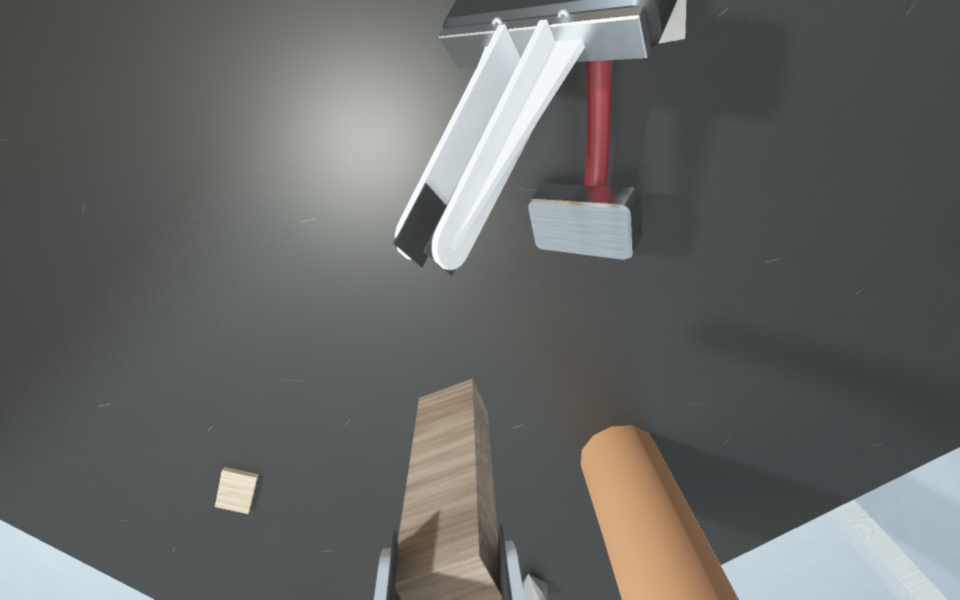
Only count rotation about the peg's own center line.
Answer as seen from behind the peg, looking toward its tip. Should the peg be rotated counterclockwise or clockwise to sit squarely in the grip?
clockwise
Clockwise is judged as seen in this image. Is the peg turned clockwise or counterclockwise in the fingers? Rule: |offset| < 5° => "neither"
counterclockwise
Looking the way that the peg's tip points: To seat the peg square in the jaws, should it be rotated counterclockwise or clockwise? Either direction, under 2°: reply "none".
clockwise
